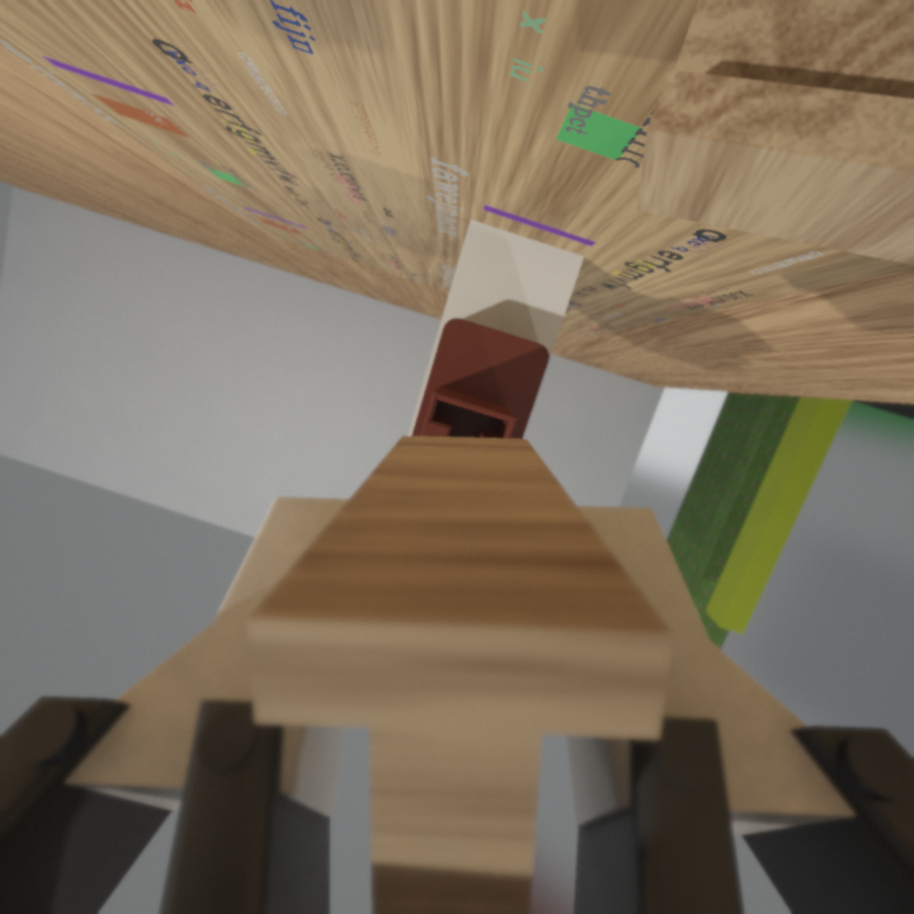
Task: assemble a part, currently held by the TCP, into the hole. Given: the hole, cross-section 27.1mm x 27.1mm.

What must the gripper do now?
Turn the part 16 deg clockwise, as seen from its rear end. Then guide it straight in.
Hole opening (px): [462, 446]
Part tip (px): [462, 497]
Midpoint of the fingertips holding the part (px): [461, 544]
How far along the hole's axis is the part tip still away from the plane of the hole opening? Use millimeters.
Can't tell exactly when looking along the axis: probably 63 to 81 mm. A side view would settle it.
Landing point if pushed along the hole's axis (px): [462, 446]
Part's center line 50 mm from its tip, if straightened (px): [463, 607]
